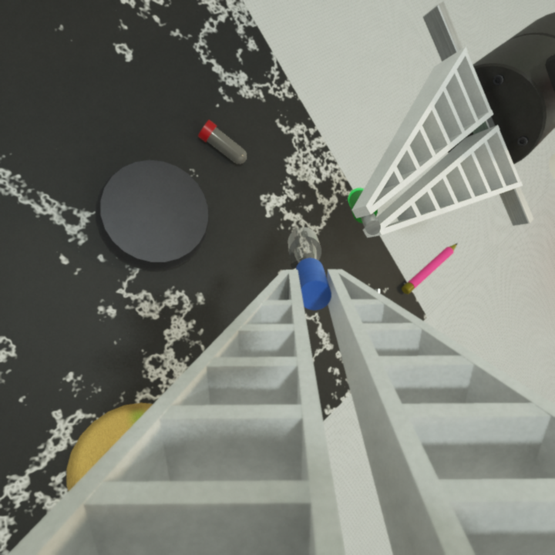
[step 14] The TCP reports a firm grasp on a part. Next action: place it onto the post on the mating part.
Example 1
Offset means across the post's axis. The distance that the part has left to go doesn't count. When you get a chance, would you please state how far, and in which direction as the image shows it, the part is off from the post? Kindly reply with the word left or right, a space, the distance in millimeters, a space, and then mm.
left 27.8 mm
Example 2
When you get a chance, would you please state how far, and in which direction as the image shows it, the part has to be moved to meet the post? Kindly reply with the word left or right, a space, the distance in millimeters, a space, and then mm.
right 27.8 mm
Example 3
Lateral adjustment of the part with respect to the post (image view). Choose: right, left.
Right
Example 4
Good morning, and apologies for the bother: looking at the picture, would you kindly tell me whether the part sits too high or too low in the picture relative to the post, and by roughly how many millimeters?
Too low, by 5.0 mm
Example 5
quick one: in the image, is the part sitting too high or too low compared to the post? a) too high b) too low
b
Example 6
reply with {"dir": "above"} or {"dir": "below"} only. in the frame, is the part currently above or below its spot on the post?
{"dir": "below"}
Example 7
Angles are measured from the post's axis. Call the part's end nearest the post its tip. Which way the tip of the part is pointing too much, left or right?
It points too much to the left.
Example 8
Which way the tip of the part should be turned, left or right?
It should be turned to the right.
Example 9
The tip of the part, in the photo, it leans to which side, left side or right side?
left
